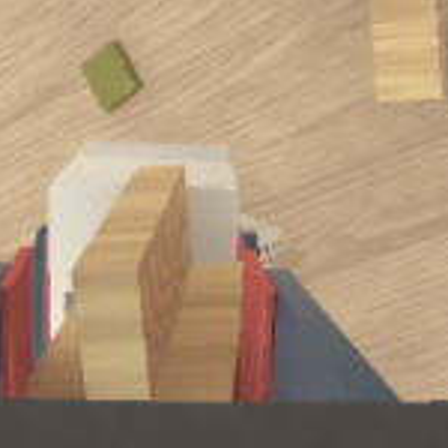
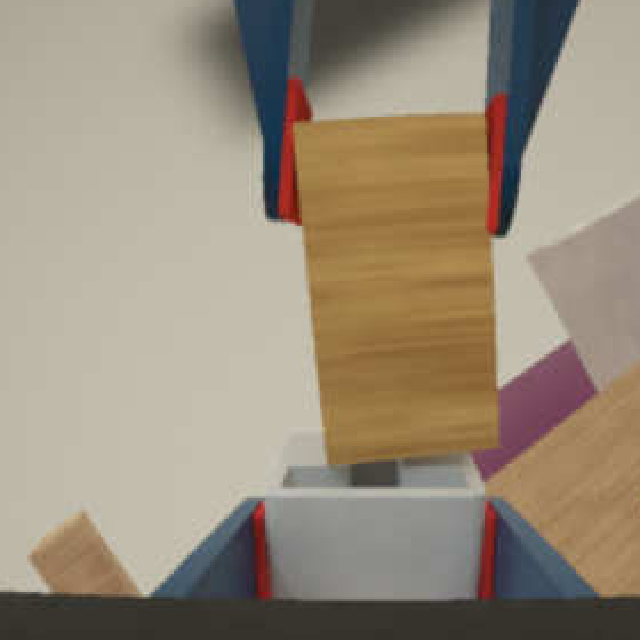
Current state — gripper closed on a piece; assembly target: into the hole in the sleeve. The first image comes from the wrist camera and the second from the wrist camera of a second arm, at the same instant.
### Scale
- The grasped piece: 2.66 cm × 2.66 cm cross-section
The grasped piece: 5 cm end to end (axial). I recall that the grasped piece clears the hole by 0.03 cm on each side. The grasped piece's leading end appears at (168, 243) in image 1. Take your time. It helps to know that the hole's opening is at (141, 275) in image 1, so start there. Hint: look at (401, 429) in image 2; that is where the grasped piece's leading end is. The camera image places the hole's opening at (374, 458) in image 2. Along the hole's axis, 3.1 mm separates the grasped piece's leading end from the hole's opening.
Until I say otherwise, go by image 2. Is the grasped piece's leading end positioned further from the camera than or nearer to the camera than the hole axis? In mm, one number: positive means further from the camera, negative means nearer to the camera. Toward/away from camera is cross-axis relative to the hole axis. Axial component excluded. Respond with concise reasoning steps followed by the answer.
Image 2: tip at (401, 429), hole at (374, 458)
Image 1: tip at (168, 243), hole at (141, 275)
Let g be the gap along the axis, d the offset away from image 2's camera, and s the offset to the right in image 2
s ≈ 4.4 mm
In image 2 it looks 4.9 mm out along the axis: 0.95 g + 0.31 d - 0.01 s = 4.9
In image 1 it looks -6.2 mm out along the axis: 0.3 g - 0.94 d - 0.18 s = -6.2
Solving: g = 3.0 mm, d = 6.7 mm
Answer: 6.7

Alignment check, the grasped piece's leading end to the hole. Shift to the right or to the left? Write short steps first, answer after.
Tip at (401, 429), hole at (374, 458)
Gap along the axis ≈ 3.1 mm
Pushed straight in, it lands at (401, 446)
Its miss has a component of 26.6 px to the right
Scale that way ≈ 6.03 px/mm
Offset = 26.6 / 6.03 = 4.4 mm
Answer: Left

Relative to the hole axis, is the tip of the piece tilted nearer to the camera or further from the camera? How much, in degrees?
3 degrees further

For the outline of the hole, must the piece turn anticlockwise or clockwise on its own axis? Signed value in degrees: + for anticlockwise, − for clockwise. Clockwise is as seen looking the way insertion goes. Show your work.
Across its tip, its midline runs from (323, 438) to (478, 421)
Matched to the hole, that would run from (323, 435) to (479, 424)
So it's rolled about 6° anticlockwise
Answer: -6

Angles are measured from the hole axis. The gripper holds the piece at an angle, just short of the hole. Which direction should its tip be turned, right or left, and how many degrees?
Left, 4 degrees

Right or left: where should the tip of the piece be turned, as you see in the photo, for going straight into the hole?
left
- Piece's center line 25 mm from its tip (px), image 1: (146, 298)
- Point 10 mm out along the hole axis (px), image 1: (137, 293)
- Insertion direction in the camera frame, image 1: [0.08, -0.26, 0.96]
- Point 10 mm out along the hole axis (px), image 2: (374, 398)
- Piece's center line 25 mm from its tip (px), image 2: (391, 282)
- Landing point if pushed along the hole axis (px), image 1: (169, 238)
